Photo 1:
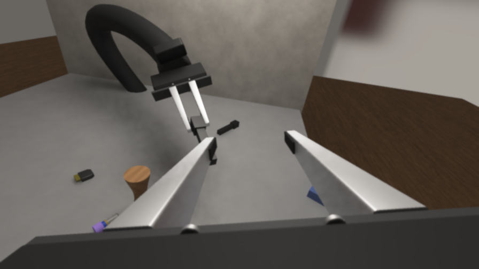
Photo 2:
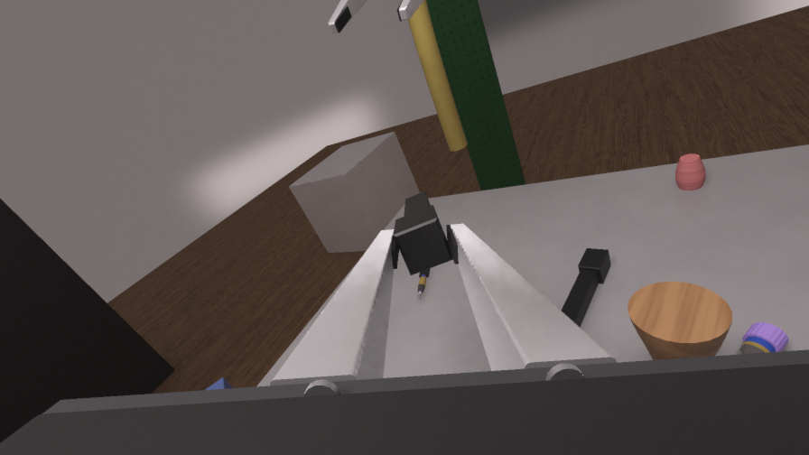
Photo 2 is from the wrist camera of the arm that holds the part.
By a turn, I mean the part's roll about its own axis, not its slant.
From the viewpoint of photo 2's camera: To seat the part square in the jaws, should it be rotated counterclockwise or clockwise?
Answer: Clockwise
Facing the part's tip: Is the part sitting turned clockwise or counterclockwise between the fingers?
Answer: Clockwise
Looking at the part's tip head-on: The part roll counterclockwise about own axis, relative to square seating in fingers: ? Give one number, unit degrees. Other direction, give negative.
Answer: -17
